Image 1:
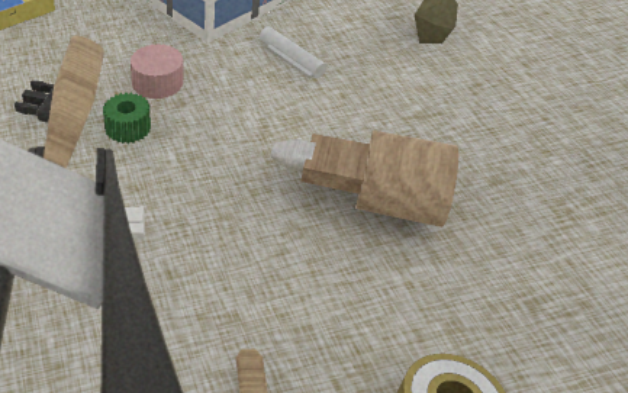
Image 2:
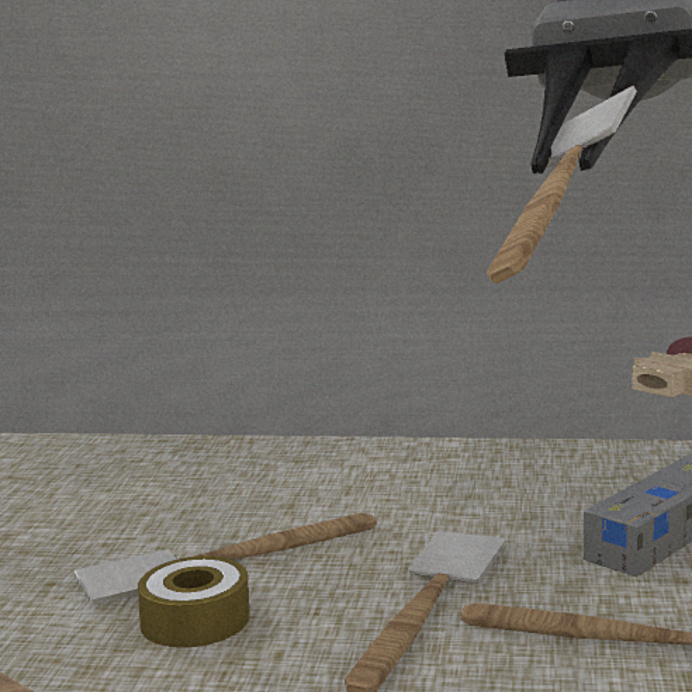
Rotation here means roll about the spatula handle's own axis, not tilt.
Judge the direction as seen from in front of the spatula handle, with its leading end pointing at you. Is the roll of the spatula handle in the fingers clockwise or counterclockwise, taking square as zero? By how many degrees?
Counterclockwise, 24°
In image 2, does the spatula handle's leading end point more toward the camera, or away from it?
Toward
